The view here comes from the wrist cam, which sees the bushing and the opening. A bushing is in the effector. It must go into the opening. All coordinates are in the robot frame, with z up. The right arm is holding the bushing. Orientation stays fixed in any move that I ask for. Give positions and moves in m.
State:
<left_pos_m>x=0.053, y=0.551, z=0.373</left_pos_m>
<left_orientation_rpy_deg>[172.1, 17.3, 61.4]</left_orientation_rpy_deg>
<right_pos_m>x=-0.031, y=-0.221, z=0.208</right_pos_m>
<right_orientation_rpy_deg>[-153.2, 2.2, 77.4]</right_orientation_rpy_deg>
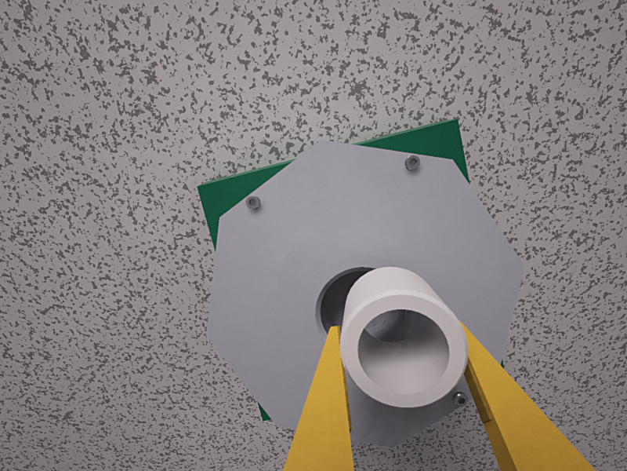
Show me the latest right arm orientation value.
[-153.2, 2.2, 77.4]
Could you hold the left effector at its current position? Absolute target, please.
x=0.053, y=0.551, z=0.373
